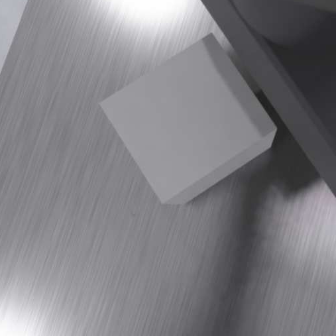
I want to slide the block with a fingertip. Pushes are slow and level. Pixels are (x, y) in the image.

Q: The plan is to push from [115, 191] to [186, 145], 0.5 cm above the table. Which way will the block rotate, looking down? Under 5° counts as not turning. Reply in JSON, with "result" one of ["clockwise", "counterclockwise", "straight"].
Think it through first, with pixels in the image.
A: In the image, it goes mostly right.
The center of mass is at [196, 128]. Projected to the push's height, it's at [202, 136].
The push's line passes through the center of mass.
Pushing right, through the center of mass, slides it with almost no turn.
Answer: {"result": "straight"}
